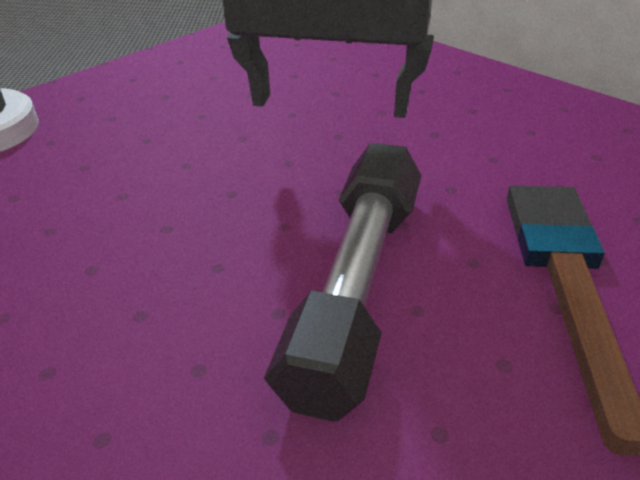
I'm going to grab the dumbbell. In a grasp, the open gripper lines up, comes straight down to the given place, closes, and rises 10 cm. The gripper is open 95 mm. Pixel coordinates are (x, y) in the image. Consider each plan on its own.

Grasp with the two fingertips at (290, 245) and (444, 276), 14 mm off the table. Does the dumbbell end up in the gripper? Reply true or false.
true

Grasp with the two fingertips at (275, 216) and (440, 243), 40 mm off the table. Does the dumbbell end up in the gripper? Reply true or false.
false

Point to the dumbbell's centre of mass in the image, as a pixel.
(357, 258)

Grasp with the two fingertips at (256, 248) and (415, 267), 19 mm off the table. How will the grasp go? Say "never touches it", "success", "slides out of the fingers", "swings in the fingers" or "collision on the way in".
success
